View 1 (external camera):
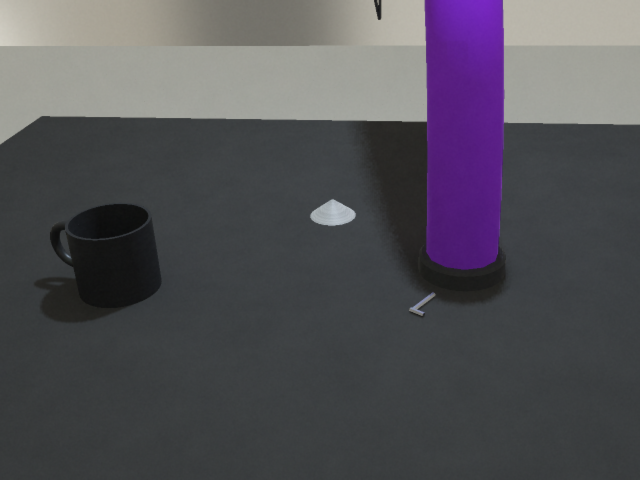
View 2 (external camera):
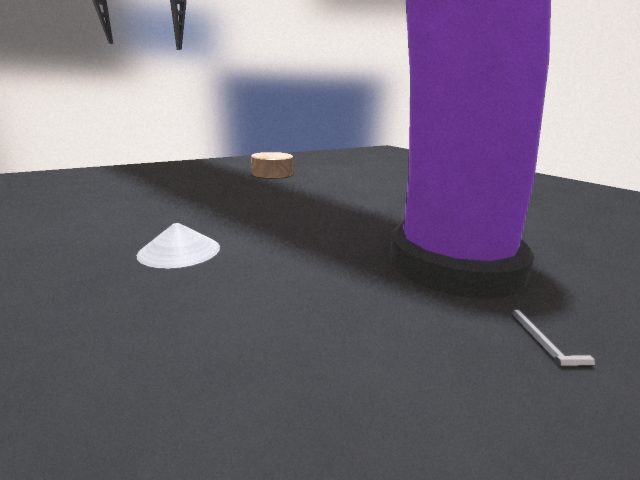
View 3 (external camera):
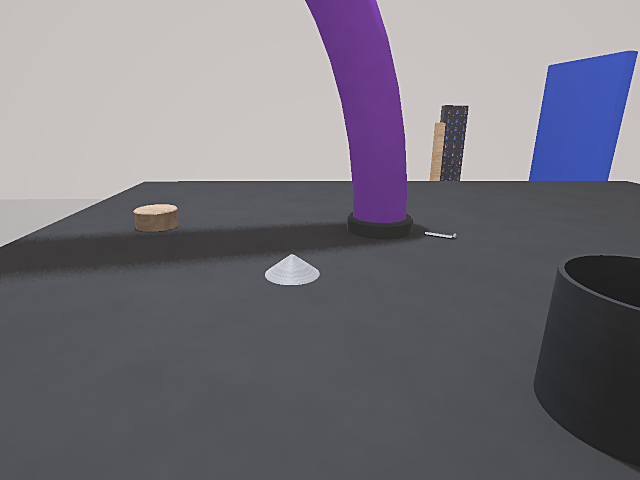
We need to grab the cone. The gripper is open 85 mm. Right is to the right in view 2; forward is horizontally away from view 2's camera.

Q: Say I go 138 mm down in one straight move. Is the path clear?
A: Yes.
